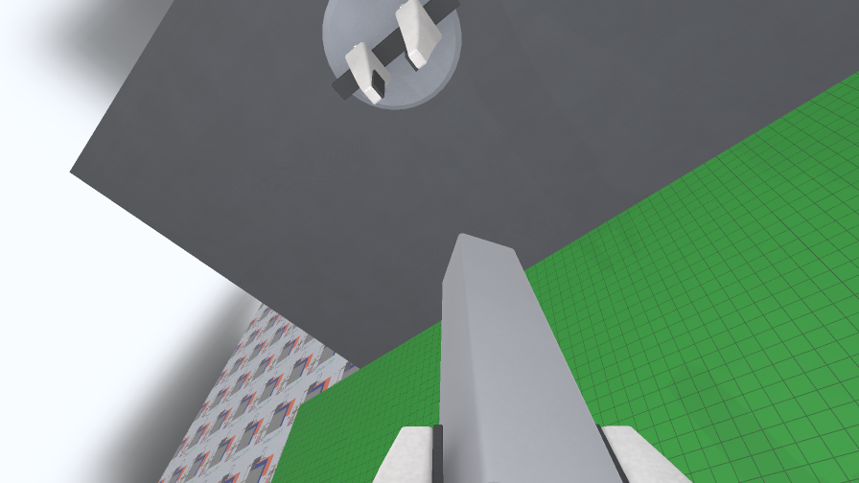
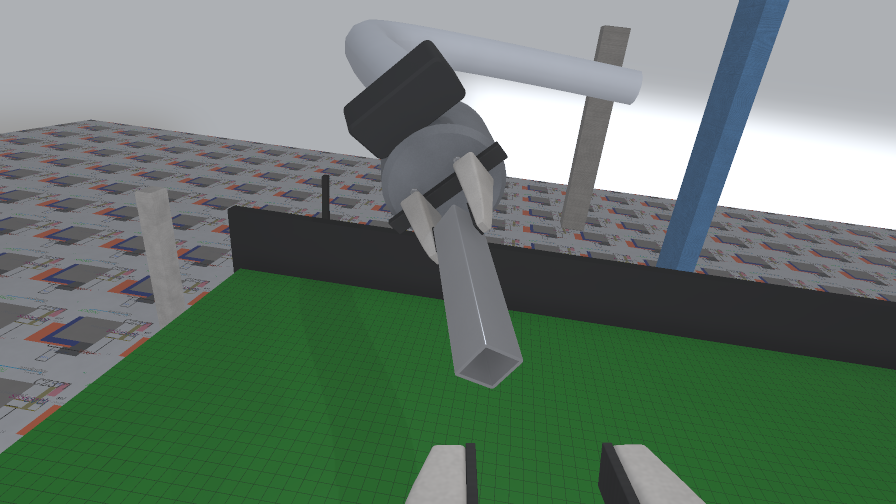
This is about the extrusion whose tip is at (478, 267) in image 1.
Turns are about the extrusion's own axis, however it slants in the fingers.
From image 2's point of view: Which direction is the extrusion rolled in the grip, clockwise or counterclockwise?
counterclockwise

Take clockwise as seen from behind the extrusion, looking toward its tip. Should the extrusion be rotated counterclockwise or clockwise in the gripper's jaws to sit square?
counterclockwise
